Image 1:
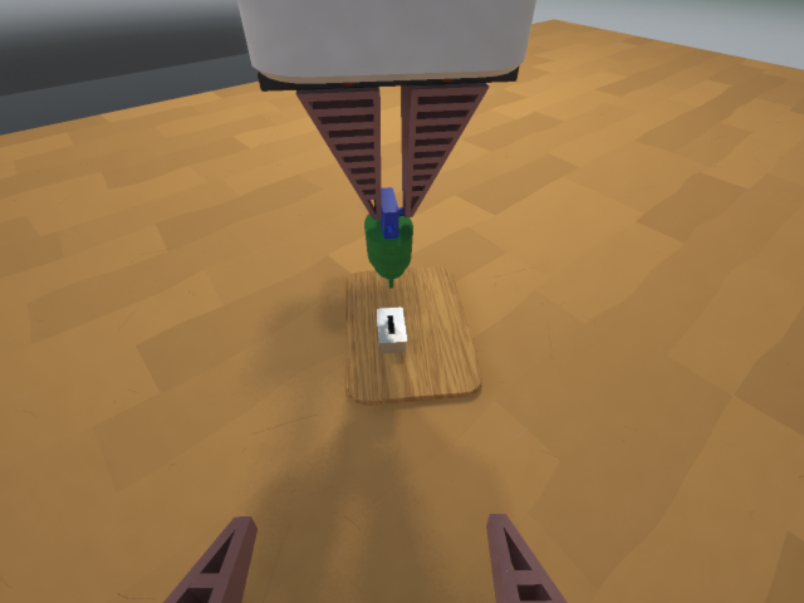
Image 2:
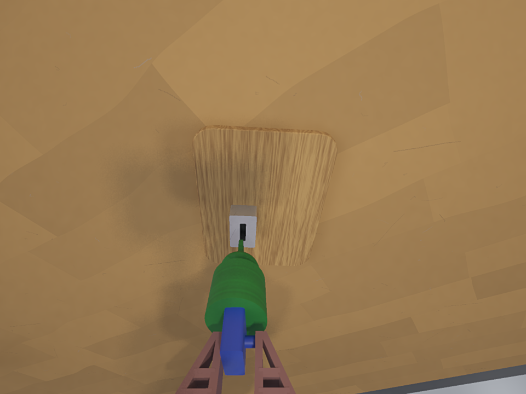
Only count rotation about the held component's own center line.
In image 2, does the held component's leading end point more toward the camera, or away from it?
Away
